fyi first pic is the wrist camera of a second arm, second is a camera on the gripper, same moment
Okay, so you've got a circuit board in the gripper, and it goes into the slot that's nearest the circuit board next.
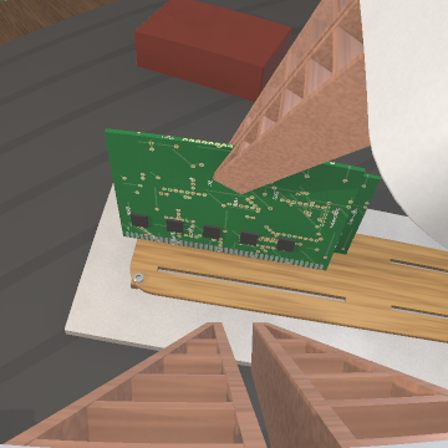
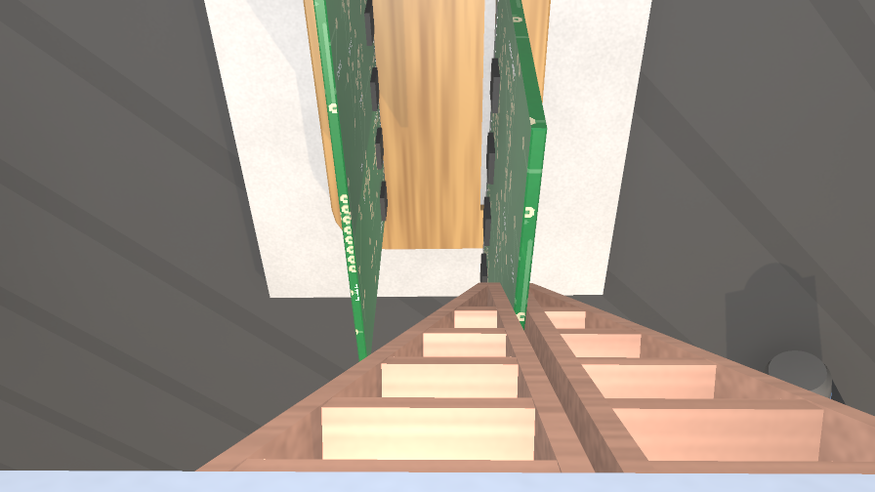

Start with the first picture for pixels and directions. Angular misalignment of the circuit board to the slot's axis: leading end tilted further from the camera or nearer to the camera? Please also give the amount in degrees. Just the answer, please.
0 deg

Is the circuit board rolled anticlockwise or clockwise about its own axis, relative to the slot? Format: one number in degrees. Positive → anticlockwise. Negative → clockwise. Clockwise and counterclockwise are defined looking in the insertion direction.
-1

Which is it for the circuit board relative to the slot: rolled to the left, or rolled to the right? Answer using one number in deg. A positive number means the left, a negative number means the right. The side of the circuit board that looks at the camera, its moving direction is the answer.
1

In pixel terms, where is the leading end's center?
[224, 251]

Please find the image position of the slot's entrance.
[252, 283]

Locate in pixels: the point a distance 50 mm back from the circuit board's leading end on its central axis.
[232, 163]

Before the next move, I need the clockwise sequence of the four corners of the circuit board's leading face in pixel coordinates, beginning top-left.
[128, 234], [321, 267], [321, 270], [127, 237]

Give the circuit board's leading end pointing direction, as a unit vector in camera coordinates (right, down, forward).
[0.00, 0.49, 0.87]

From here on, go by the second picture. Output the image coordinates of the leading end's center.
[491, 158]

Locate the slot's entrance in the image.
[489, 47]

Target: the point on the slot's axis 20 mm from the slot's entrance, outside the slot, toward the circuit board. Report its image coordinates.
[494, 93]

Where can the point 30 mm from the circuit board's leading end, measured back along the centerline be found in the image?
[500, 258]

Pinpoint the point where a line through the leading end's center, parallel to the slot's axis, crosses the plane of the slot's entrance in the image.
[487, 107]

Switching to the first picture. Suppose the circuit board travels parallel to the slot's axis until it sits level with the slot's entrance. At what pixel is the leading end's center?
[220, 278]
